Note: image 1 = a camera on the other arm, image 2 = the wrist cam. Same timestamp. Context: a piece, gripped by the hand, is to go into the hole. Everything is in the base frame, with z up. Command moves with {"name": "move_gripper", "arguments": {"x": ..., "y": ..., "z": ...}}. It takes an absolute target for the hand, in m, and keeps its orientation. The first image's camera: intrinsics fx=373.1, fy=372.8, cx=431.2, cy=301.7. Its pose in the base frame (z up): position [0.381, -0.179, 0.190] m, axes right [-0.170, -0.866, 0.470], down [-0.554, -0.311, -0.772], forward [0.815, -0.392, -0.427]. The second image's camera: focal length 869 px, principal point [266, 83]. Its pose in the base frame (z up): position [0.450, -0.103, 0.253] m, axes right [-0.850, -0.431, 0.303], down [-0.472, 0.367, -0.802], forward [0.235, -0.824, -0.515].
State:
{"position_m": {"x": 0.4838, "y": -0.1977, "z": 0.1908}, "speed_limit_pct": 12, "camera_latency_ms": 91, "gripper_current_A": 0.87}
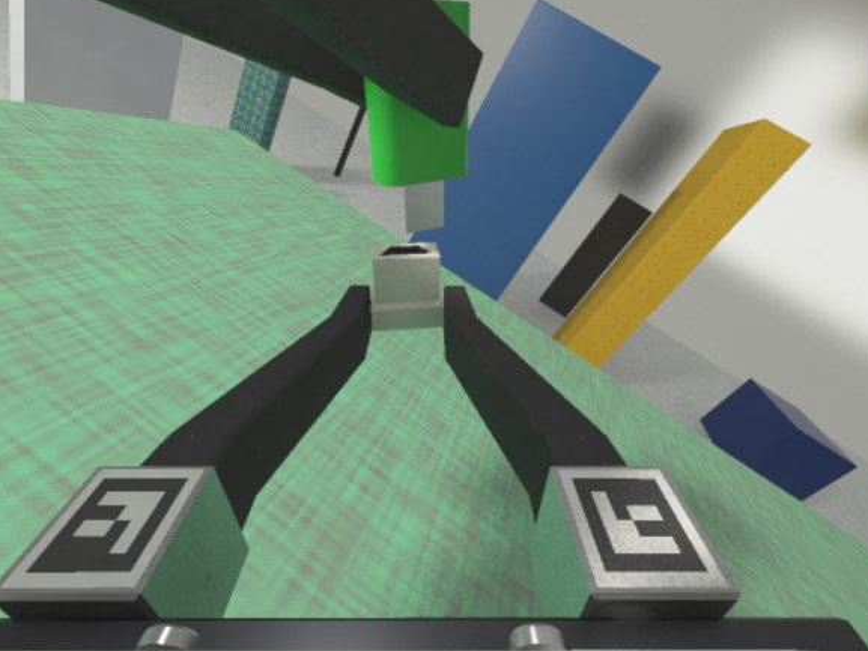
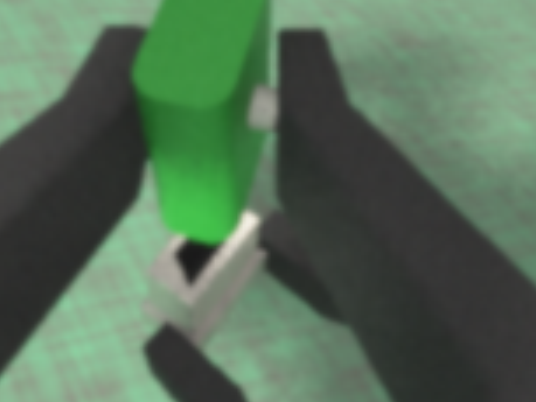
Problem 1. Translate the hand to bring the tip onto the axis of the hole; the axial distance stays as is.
{"name": "move_gripper", "arguments": {"x": 0.4840, "y": -0.1932, "z": 0.1885}}
